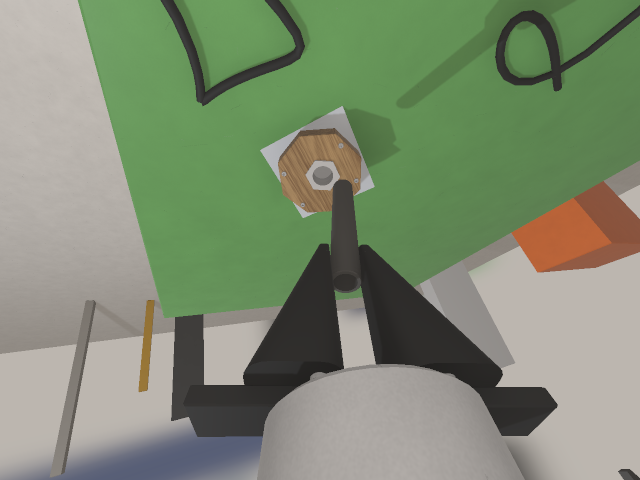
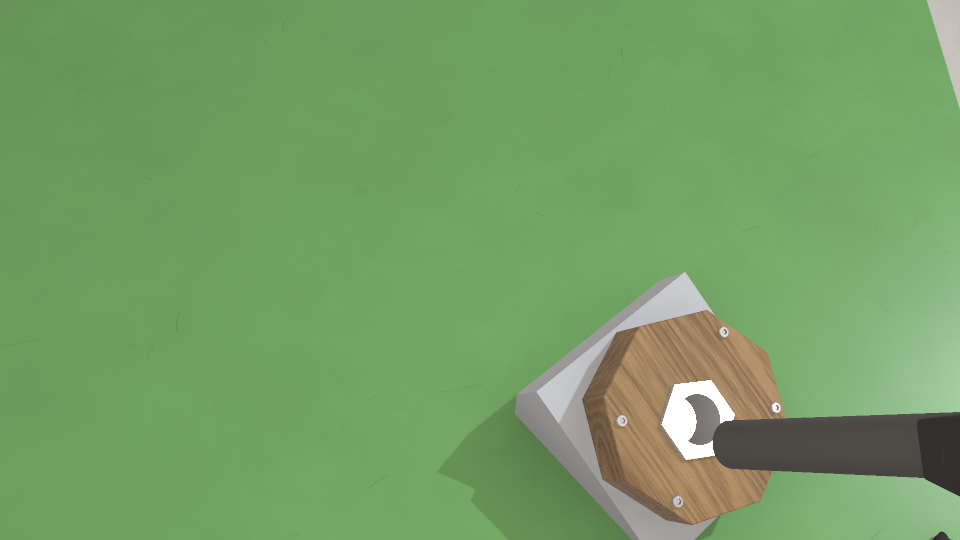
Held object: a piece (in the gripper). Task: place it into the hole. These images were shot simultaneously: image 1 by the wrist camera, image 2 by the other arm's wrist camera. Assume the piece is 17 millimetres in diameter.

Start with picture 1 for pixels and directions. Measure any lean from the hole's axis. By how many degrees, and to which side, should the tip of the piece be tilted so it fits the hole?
4° to the left
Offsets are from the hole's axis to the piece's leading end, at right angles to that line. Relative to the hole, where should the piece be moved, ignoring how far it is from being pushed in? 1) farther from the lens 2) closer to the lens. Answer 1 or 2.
1
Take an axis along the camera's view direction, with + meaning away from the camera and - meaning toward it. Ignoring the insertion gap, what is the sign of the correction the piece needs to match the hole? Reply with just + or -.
+
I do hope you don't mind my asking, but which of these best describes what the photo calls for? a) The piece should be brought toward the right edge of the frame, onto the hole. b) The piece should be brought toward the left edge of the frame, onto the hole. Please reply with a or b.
b
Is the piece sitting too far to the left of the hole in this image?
No
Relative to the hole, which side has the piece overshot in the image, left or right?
Right
